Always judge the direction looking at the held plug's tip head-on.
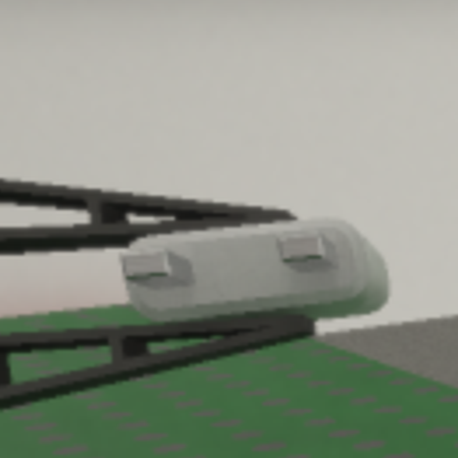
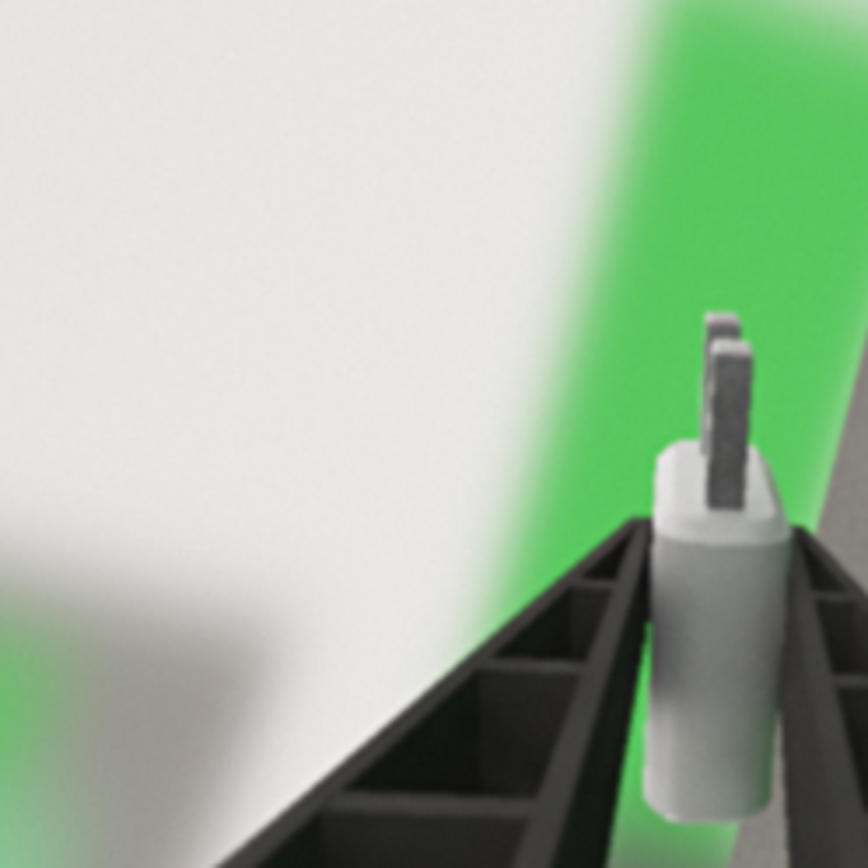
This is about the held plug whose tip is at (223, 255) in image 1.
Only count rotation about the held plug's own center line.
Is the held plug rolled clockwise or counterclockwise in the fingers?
counterclockwise
